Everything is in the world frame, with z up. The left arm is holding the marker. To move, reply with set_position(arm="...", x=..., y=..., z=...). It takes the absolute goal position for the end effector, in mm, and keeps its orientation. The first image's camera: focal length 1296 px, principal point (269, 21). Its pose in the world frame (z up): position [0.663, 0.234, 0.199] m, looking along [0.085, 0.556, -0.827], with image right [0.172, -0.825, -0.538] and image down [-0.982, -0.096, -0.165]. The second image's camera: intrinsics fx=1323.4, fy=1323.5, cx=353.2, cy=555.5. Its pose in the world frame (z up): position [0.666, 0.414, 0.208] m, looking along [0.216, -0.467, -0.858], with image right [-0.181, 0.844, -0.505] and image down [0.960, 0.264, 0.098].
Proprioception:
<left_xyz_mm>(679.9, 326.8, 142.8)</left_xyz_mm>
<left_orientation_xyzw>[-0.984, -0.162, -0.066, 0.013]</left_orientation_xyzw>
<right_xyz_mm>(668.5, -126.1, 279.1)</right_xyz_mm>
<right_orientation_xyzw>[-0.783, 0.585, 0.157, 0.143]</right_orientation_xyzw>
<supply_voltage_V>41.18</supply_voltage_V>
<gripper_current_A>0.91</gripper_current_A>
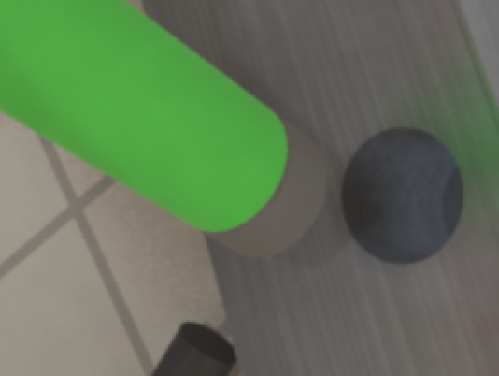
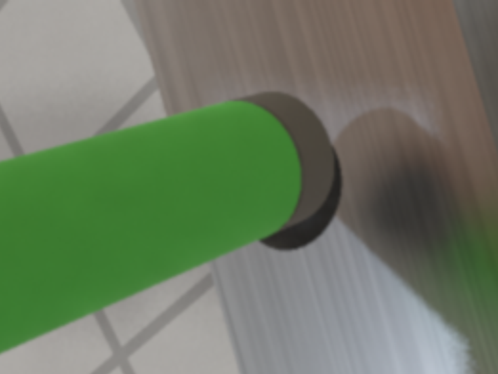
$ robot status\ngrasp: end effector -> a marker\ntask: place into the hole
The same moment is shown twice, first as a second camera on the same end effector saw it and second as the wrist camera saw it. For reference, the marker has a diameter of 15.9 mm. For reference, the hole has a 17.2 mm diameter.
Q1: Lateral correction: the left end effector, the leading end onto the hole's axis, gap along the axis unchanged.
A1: set_position(arm="left", x=682.4, y=318.2, z=142.8)
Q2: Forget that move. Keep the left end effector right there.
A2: set_position(arm="left", x=679.9, y=326.8, z=142.8)
